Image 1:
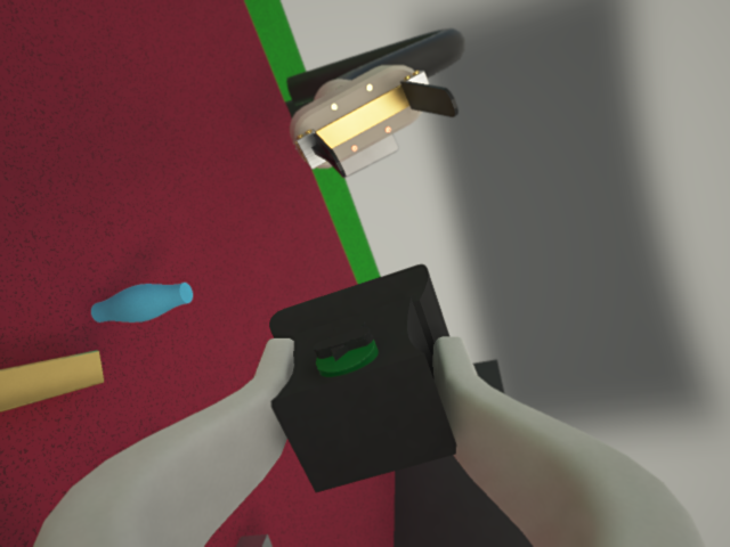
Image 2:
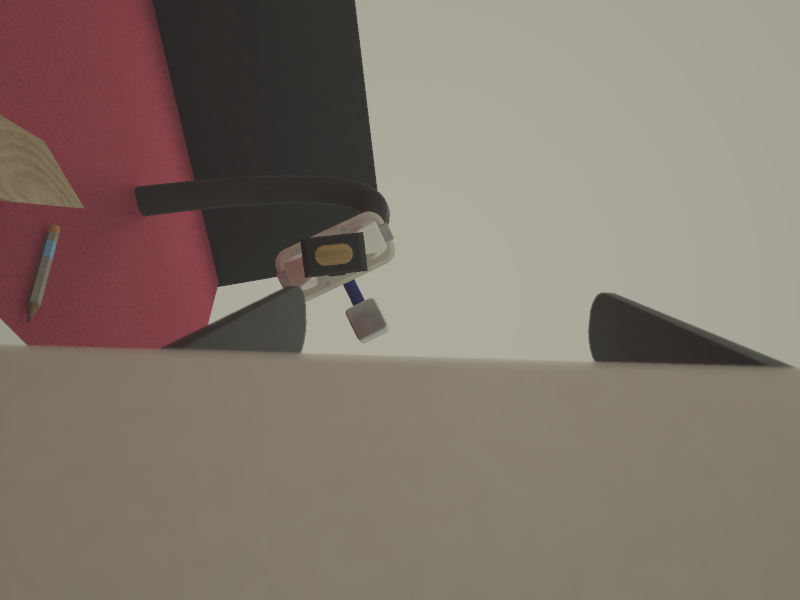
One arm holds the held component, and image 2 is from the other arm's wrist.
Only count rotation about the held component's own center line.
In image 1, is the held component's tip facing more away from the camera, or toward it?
Away
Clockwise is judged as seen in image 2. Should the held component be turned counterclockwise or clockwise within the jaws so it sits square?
Counterclockwise
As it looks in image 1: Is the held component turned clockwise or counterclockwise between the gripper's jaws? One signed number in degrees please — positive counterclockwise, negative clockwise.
19
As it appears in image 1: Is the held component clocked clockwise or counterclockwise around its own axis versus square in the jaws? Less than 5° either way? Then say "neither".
Counterclockwise
